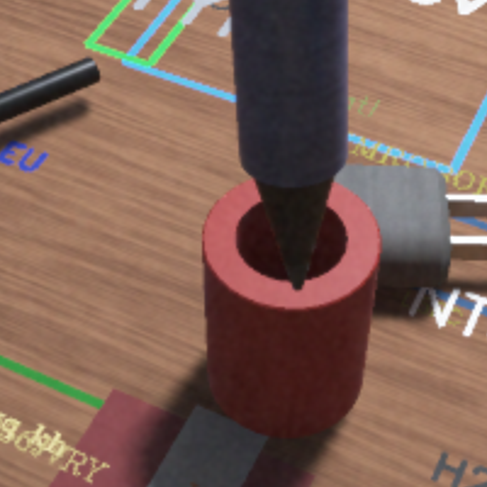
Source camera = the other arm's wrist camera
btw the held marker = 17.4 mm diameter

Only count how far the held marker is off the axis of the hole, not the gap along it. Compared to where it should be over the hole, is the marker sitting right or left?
right

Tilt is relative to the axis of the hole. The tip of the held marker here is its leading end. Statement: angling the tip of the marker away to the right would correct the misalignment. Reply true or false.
false

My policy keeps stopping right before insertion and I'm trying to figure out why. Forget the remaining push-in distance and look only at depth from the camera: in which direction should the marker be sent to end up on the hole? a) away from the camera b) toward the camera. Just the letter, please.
a

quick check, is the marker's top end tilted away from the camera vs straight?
yes

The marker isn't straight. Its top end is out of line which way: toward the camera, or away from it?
away
